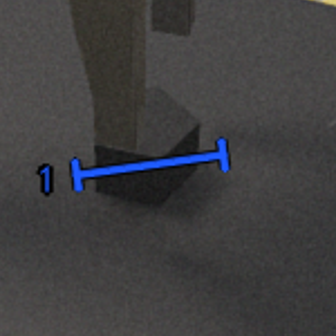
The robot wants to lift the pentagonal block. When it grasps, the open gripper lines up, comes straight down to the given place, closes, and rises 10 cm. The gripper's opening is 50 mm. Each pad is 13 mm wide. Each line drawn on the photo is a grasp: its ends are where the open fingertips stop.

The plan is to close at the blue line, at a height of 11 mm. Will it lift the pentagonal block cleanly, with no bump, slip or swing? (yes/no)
yes
